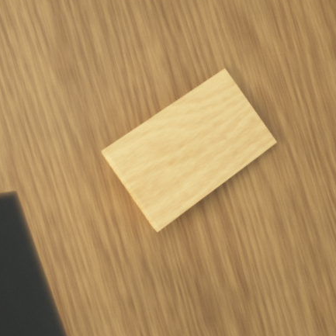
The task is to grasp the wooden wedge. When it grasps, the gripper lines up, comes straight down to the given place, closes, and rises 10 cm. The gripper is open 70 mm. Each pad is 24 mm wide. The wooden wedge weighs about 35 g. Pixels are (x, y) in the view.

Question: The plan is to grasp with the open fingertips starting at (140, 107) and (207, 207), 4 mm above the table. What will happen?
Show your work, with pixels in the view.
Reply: Way in: clear.
The fingers overlap it by 13 mm from their tips.
Width at the pads: 52 mm
Once gripped, the pads press on it head-on.
Weight: about 35 g
Center of mass: (175, 158), 0 mm horizontally from the middle of where it's gripped
The pads can hold that.
Answer: It's held firmly, and lifts cleanly.
